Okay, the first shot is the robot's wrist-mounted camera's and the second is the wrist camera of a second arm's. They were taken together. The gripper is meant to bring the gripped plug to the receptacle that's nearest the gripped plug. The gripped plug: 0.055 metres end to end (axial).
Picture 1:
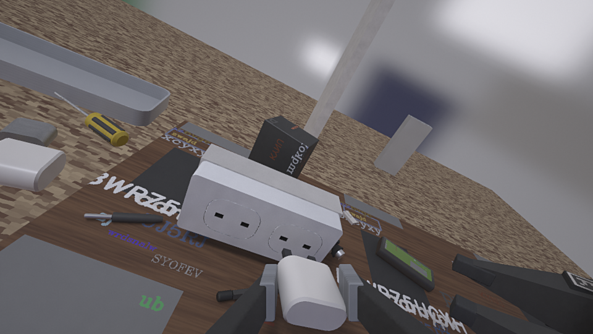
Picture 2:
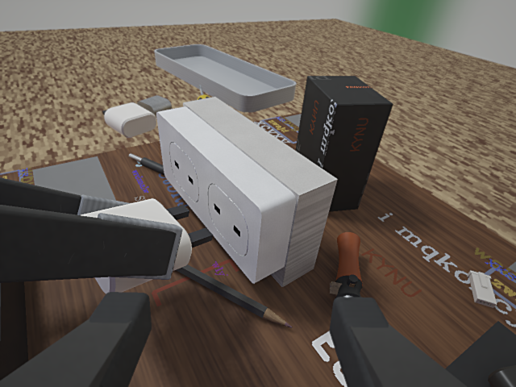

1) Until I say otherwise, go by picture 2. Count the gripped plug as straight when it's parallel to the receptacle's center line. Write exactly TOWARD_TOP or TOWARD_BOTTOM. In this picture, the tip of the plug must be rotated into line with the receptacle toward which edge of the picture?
TOWARD_TOP

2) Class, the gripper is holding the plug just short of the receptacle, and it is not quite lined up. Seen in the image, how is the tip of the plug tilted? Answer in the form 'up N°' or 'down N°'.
down 3°

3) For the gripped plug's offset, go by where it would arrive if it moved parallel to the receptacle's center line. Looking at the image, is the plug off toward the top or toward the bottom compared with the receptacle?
It's off toward the top of the image.

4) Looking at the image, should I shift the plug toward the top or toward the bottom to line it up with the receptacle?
Shift it toward the bottom of the image.

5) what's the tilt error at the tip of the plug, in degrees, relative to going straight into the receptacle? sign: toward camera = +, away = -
-14°

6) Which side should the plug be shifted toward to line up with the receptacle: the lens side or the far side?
the far side

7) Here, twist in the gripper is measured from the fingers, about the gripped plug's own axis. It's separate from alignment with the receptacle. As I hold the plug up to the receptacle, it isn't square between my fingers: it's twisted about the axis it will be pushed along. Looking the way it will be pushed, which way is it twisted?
Clockwise

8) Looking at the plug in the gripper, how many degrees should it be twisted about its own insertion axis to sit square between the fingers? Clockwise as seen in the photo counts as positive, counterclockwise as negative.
-27°

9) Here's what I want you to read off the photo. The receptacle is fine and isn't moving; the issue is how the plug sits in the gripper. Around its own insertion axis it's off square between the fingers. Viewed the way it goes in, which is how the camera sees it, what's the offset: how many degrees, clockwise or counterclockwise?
27 degrees clockwise
